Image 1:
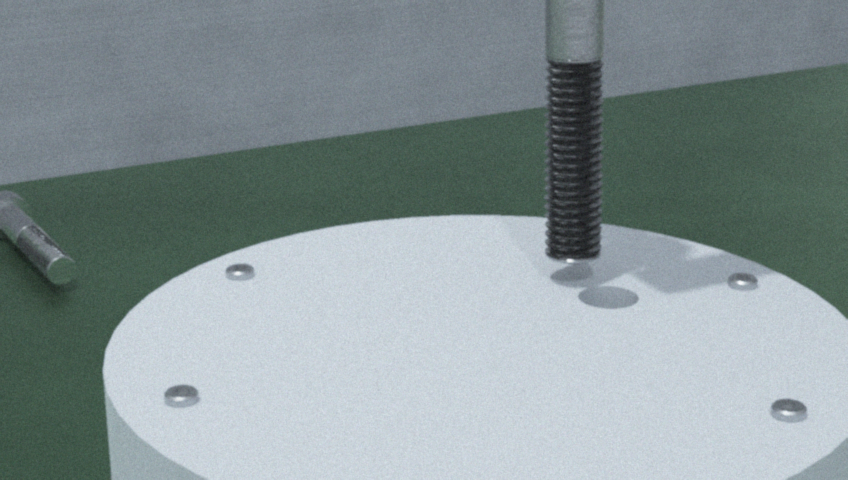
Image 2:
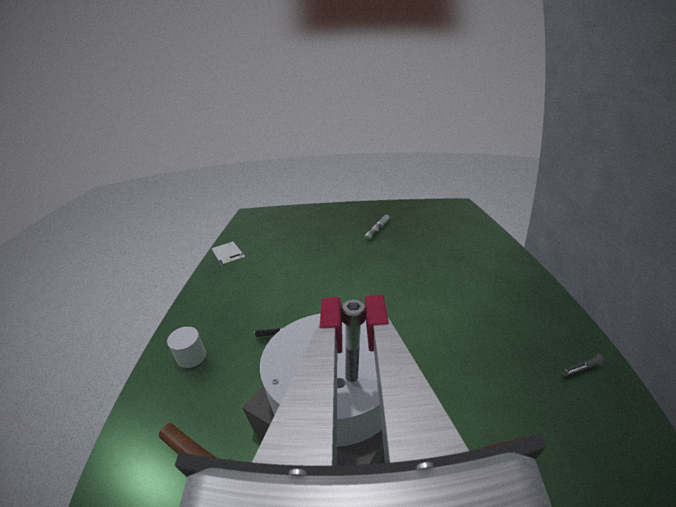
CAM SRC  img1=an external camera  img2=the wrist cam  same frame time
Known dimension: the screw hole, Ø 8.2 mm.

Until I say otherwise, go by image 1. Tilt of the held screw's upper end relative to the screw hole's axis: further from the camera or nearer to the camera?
Further

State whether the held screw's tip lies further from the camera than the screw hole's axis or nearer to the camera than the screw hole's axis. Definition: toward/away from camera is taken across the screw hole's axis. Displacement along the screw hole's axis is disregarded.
Further

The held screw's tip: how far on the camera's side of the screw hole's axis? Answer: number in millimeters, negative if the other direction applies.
-5.9

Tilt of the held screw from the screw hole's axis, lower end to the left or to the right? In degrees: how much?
Right, 1°
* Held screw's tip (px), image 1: [573, 255]
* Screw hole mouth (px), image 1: [608, 297]
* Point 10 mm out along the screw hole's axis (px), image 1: [611, 227]
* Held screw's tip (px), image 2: [351, 377]
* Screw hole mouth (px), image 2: [339, 383]
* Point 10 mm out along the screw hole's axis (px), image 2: [338, 372]
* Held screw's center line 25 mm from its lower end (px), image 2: [352, 349]
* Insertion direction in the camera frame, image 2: [0.05, 0.88, 0.47]
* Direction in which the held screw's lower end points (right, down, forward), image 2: [0.01, 0.88, 0.47]
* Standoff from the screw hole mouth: 3.6 mm
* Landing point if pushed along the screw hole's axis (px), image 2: [351, 381]
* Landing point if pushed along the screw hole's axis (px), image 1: [572, 279]
